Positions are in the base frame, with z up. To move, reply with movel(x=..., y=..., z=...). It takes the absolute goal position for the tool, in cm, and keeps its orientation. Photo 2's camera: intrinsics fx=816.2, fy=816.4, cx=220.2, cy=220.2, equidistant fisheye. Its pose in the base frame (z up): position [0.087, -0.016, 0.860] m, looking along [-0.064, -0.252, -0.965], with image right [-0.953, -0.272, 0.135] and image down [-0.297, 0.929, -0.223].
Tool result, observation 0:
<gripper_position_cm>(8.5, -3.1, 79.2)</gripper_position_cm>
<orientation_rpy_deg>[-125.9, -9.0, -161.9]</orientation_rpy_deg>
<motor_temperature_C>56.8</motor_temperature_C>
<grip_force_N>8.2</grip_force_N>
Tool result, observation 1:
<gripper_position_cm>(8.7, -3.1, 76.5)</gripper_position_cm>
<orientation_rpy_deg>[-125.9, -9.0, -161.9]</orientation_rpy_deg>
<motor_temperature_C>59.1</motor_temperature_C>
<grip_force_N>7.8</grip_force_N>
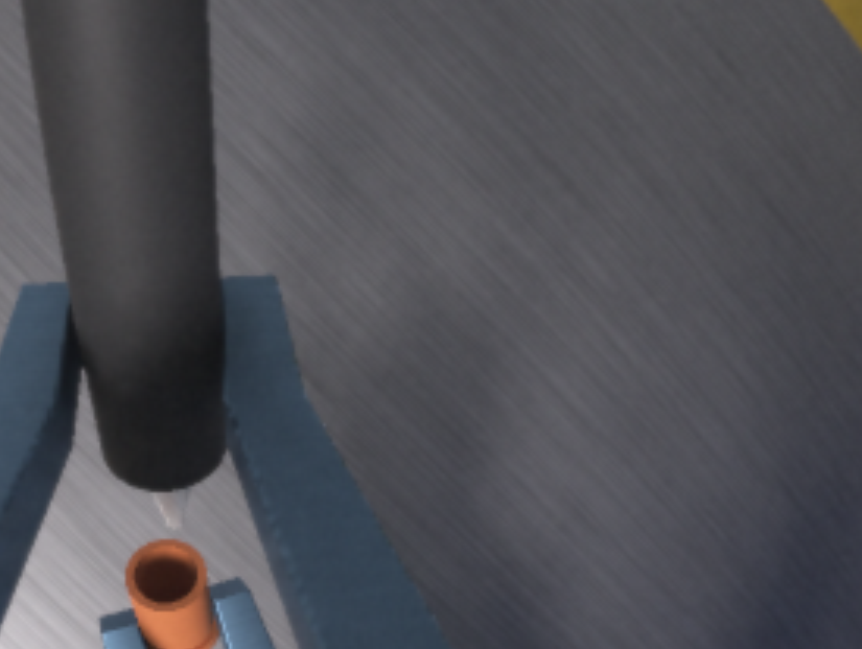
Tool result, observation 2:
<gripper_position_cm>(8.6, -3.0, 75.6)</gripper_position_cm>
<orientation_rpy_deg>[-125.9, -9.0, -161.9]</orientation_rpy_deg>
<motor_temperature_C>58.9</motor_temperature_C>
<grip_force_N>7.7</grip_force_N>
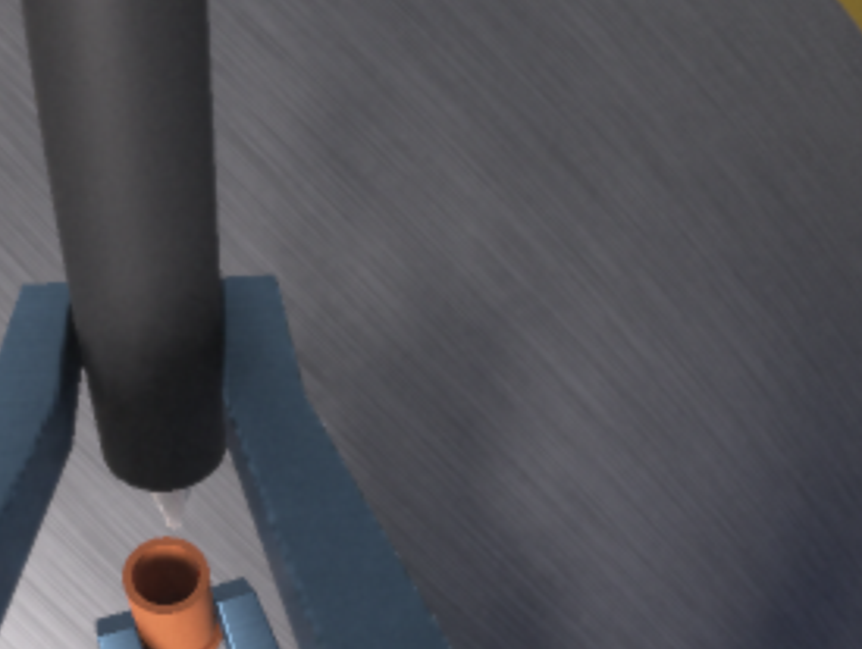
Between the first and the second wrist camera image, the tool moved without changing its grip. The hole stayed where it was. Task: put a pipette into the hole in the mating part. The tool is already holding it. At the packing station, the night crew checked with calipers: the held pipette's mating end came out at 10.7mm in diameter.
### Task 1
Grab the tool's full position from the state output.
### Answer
(8.6, -3.0, 75.6)

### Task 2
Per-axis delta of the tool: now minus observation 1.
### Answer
(-0.1, 0.1, -0.9)
